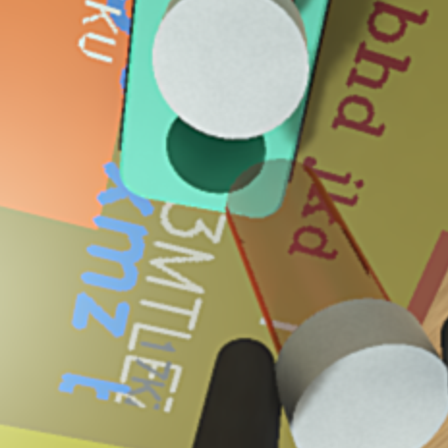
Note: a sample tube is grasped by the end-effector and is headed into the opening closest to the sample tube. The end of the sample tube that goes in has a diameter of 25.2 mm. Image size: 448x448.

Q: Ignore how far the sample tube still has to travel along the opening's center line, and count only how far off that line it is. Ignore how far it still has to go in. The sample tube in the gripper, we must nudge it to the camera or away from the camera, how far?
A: To the camera, 3.7 mm.

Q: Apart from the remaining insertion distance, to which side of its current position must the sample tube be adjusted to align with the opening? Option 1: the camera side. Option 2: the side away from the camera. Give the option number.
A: 1

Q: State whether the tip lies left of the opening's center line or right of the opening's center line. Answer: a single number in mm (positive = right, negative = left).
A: +15.7

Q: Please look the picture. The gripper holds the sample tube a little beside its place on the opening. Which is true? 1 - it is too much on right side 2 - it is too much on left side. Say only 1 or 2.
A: 1

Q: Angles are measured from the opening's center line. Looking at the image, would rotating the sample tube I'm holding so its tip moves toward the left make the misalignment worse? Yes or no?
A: Yes

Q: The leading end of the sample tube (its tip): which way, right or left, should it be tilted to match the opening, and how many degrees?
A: Right, 13.3°

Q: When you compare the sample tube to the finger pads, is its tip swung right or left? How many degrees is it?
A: Left, 12.9 degrees
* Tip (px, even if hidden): (275, 203)
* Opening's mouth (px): (216, 149)
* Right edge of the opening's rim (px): (266, 154)
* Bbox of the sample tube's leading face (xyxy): [229, 161, 319, 242]
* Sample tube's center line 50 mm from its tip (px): (330, 320)
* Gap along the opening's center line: 20.0 mm
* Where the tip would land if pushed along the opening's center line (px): (275, 168)
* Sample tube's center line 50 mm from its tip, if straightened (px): (273, 320)
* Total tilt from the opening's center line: 13.3 degrees
